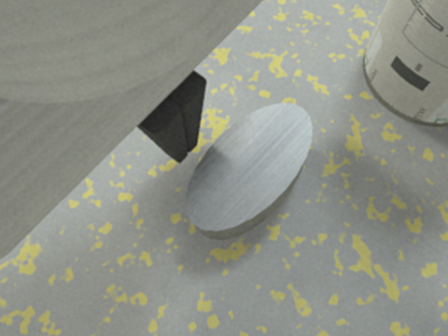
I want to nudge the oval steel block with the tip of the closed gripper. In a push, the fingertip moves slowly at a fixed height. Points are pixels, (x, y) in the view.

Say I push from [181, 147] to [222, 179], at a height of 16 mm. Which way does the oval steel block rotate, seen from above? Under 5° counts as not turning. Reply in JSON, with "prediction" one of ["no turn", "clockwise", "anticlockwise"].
{"prediction": "anticlockwise"}
